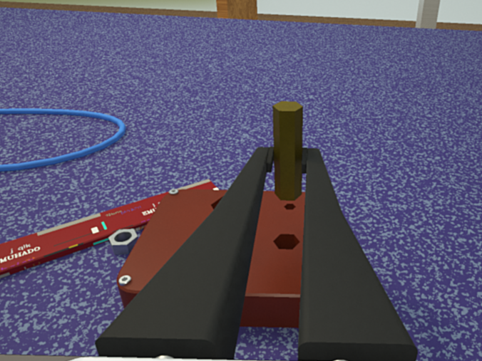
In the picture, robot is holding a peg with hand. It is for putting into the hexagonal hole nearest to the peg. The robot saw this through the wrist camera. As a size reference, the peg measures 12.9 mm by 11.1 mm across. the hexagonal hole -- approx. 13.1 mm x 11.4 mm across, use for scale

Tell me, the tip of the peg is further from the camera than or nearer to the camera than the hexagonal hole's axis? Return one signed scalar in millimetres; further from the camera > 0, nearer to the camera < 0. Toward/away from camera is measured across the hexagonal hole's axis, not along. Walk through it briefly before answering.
Tip at [288, 193], hexagonal hole at [286, 241]
Gap along the axis ≈ 22.9 mm
Pushed straight in, it lands at [288, 232]
Its miss has a component of 9.0 px further from the camera
Scale that way ≈ 1.31 px/mm
Offset = 9.0 / 1.31 = 6.9 mm
Answer: 6.9
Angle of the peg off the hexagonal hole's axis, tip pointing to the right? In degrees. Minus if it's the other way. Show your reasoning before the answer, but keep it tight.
Tip at [288, 193]
30 mm back along its center line: [287, 136]
If it were straight, that would be at [287, 136]
The difference has a component of 0.0 px to the right
At about 2.3 px/mm, that's 0.0 / 2.3 = 0.0 mm
Its back end leans asin(0.0 / 30) = 0° that way
Answer: 0
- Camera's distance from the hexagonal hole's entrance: 20.4 cm
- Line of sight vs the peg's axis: 57°
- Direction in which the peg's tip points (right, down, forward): [-0.02, 0.88, 0.48]
